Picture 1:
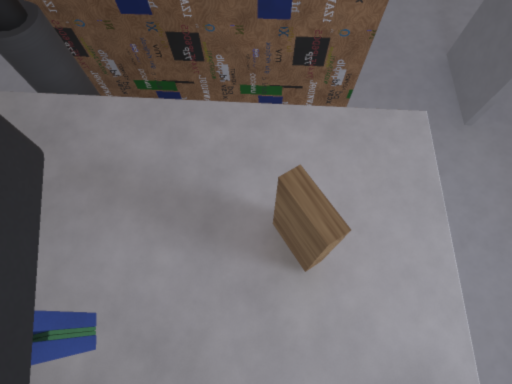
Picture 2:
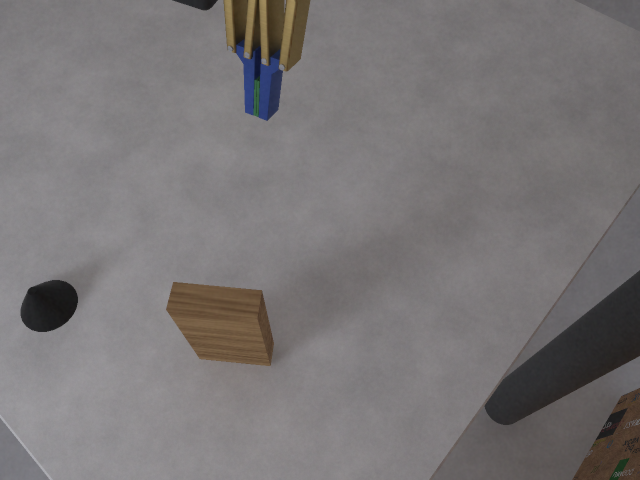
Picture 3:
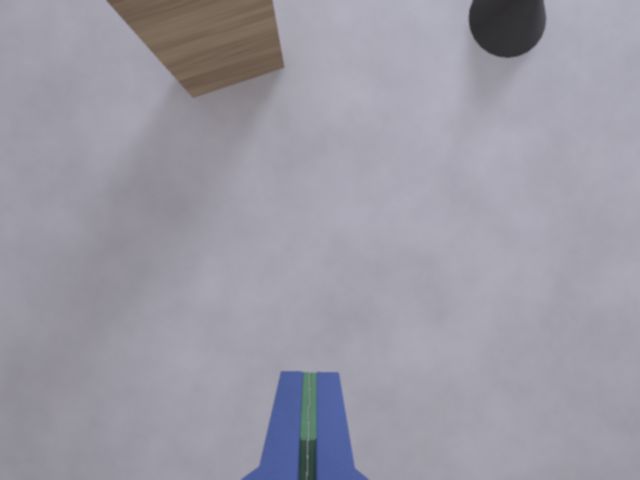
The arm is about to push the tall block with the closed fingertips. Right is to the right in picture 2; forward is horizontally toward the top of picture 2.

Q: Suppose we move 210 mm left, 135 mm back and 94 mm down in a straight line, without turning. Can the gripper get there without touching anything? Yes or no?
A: No
